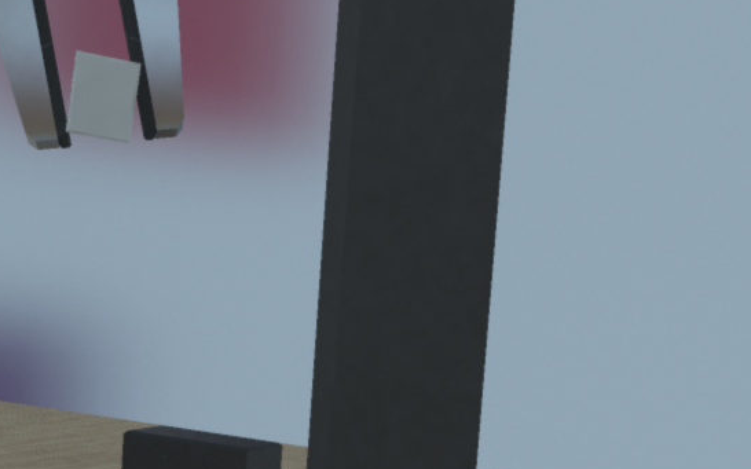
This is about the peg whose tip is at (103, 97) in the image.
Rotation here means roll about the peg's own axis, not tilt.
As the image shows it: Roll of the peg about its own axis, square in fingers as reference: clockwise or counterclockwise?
clockwise

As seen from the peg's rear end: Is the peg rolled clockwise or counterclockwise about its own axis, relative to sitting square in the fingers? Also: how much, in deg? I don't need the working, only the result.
17° counterclockwise

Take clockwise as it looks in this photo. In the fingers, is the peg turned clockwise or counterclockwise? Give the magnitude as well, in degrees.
17° clockwise

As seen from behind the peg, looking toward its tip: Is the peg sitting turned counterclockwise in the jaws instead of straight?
yes
